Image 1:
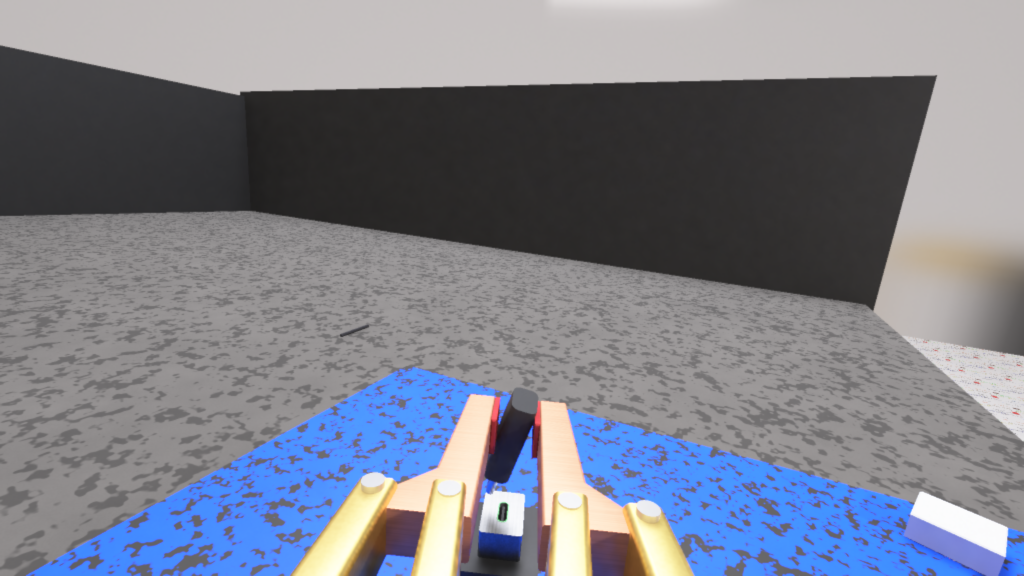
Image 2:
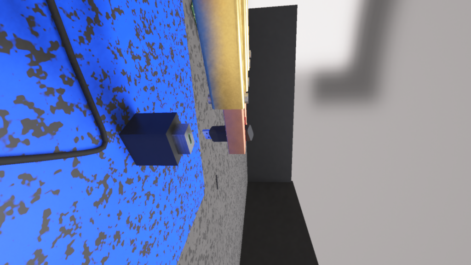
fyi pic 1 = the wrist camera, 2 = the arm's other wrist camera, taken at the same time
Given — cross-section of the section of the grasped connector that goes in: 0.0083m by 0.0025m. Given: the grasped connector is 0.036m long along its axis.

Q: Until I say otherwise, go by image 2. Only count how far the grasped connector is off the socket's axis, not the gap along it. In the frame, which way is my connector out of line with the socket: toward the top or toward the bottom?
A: top
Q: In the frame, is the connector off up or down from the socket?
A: up
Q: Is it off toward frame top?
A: Yes
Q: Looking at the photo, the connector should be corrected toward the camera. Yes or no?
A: Yes
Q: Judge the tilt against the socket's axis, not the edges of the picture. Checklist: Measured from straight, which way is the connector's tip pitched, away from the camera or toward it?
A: The tip is pitched 19° away from the camera.
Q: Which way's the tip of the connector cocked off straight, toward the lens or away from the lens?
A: Away
